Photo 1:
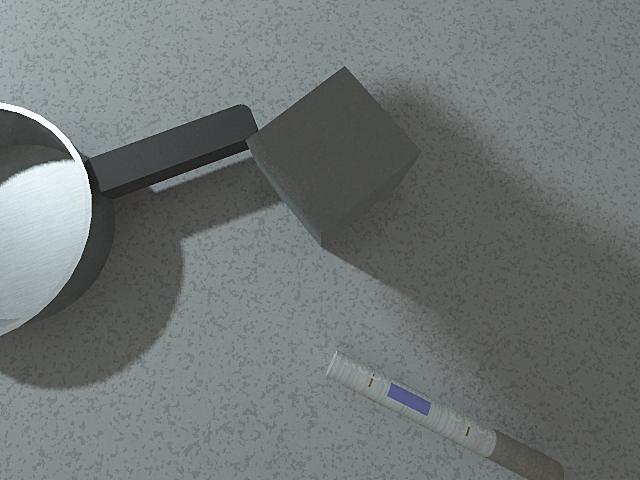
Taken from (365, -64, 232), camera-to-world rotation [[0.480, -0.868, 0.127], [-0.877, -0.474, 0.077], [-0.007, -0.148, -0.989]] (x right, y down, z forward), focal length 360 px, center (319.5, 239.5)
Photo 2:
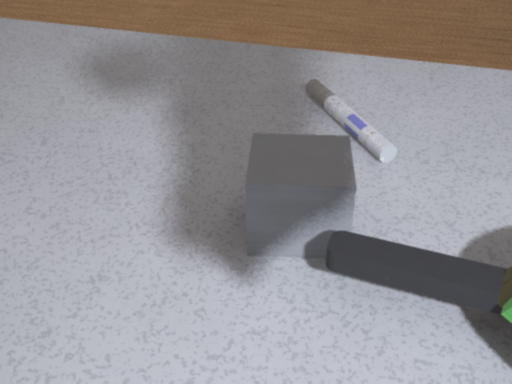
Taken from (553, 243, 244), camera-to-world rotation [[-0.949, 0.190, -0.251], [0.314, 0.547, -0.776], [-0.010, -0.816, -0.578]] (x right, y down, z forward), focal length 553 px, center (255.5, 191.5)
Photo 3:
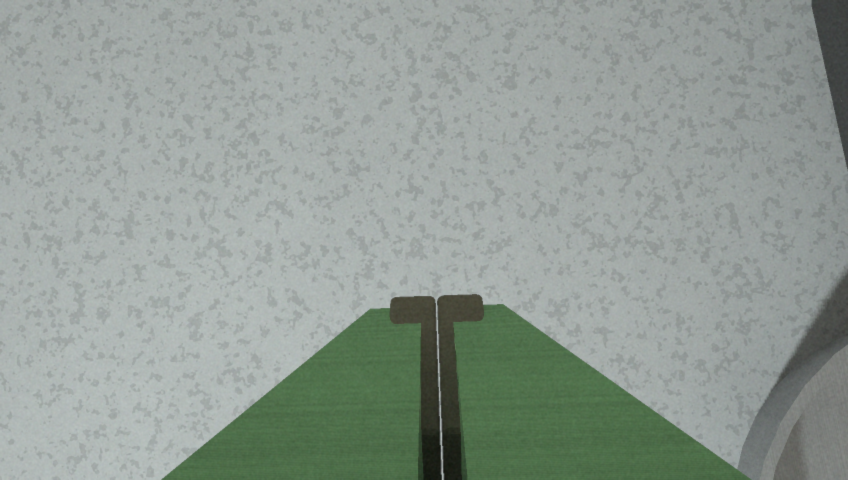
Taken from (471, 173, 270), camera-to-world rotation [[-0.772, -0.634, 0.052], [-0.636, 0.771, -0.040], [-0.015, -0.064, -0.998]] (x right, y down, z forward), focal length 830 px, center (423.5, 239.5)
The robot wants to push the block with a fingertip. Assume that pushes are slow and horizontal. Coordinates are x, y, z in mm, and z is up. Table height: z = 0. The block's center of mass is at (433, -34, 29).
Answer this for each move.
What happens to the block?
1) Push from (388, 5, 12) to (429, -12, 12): It slides, and turns clockwise by about 25° (seen from above).
